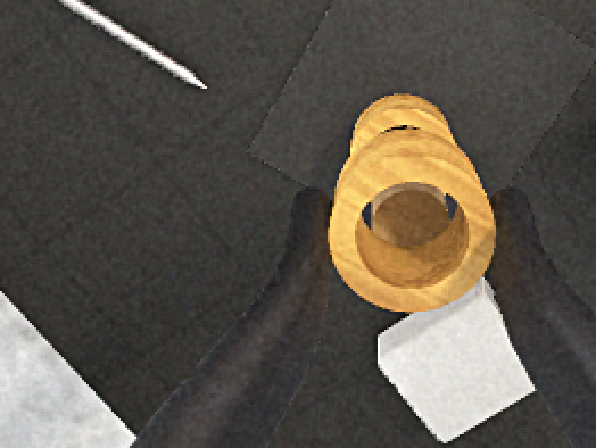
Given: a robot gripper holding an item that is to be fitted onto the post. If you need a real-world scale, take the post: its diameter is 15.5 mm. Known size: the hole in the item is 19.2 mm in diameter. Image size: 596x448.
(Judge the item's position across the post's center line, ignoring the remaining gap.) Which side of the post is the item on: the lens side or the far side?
the lens side
